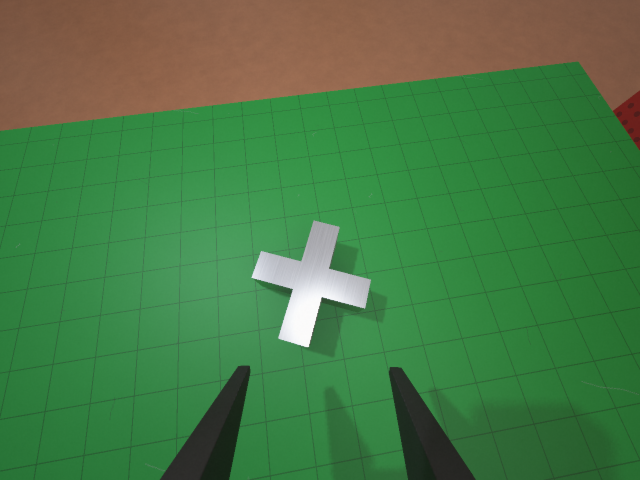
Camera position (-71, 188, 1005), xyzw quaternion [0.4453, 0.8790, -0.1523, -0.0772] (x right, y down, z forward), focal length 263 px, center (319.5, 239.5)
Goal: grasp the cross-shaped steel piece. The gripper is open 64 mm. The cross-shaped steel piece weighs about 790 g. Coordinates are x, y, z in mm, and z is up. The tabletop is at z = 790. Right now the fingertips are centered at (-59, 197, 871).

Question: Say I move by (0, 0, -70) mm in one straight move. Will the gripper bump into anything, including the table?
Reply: No.

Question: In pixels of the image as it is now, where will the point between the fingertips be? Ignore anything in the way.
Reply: (319, 356)

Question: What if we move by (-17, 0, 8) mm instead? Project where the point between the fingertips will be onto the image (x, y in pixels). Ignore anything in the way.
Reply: (341, 338)

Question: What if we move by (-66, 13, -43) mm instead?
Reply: (393, 286)
